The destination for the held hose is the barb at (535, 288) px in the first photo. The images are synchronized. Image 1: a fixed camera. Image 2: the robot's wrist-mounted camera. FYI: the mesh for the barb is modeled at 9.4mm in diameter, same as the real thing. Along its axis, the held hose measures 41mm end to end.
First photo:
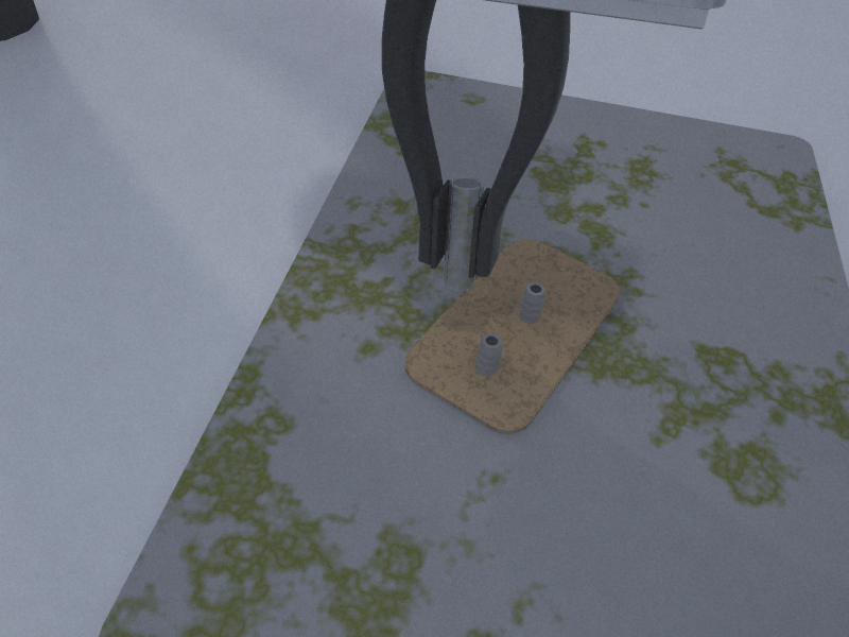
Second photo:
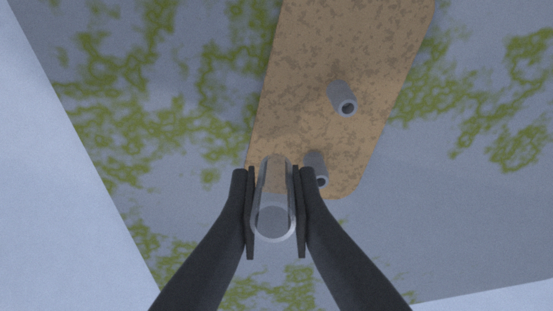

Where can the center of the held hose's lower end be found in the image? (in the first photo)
(458,285)
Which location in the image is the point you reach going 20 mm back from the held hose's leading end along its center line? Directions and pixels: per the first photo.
(462,237)
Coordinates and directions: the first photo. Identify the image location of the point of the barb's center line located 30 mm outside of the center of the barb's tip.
(550,233)
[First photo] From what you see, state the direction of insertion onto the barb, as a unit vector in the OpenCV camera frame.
[-0.06, 0.66, 0.75]
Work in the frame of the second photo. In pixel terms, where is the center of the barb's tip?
(347,108)
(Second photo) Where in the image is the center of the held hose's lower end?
(275,169)
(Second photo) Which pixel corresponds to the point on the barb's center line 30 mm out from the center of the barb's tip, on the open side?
(374,153)
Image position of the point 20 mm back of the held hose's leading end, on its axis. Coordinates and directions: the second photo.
(274,190)
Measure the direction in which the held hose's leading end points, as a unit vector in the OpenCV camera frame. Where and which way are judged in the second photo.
[0.02, -0.31, 0.95]
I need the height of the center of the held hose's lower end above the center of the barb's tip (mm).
8
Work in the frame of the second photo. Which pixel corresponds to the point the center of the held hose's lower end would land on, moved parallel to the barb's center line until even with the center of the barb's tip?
(273,156)
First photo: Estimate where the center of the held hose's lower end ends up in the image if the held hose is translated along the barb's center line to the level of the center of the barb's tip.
(456,299)
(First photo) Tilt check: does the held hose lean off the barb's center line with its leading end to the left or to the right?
right
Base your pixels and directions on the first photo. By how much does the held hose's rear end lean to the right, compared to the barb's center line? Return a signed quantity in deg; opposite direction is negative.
-4
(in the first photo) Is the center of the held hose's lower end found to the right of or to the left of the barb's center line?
left
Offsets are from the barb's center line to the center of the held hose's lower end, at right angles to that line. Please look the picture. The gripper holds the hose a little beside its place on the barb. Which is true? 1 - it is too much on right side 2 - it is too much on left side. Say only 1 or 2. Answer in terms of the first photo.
2
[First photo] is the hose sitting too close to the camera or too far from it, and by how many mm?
too close to the camera, 15 mm
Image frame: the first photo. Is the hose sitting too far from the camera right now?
No
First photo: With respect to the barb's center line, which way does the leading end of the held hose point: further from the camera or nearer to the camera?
nearer
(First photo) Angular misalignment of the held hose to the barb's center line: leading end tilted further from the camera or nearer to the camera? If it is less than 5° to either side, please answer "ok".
nearer
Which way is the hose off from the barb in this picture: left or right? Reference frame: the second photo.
left
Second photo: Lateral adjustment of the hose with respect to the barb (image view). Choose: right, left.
Right
